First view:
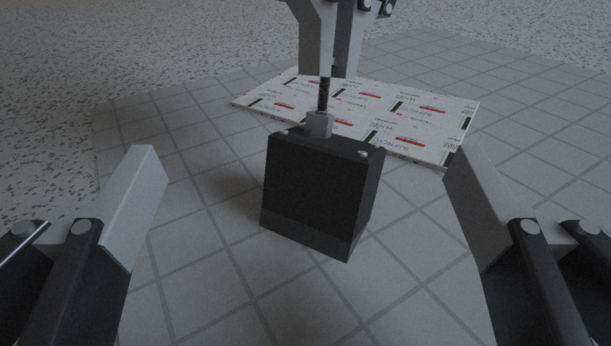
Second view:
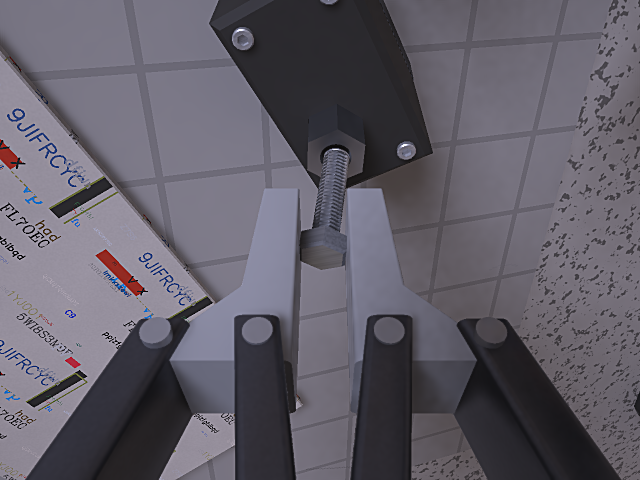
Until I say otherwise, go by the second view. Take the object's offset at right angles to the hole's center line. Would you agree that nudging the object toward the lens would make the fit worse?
Yes
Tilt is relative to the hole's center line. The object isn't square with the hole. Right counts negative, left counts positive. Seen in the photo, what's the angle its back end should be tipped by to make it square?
-8°
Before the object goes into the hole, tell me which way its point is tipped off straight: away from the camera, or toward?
Toward
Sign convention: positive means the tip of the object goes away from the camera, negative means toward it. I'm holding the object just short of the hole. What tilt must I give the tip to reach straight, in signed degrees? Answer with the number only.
13
